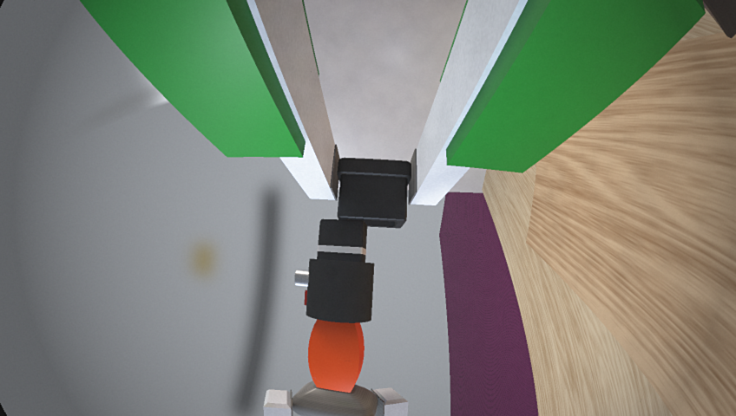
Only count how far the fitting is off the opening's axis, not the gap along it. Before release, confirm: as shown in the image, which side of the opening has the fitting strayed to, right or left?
Left
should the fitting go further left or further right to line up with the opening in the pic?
further right
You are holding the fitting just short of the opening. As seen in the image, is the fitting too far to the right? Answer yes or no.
No
